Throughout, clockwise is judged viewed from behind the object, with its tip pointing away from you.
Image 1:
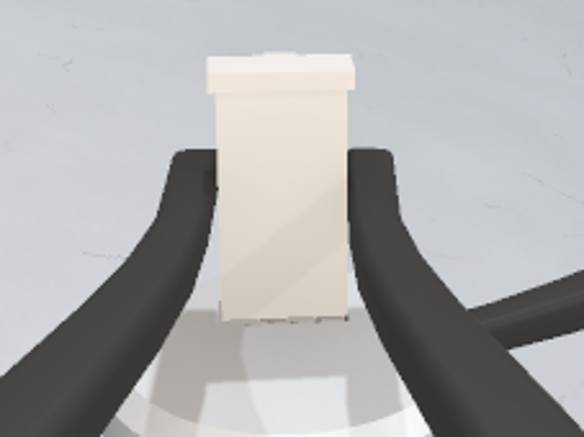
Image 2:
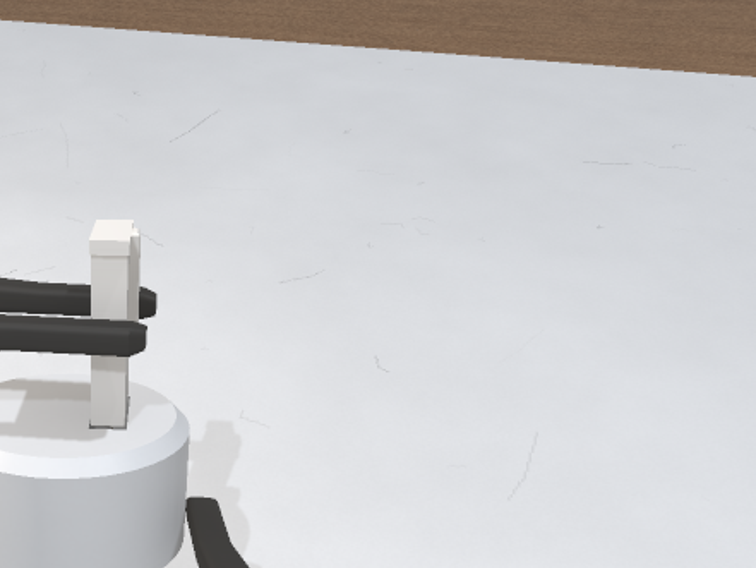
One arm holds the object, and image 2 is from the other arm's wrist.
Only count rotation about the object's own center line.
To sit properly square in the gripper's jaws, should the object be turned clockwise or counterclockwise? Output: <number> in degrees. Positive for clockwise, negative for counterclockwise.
4
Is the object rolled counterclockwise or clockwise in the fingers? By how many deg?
counterclockwise, 4 degrees
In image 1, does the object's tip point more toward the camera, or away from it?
away
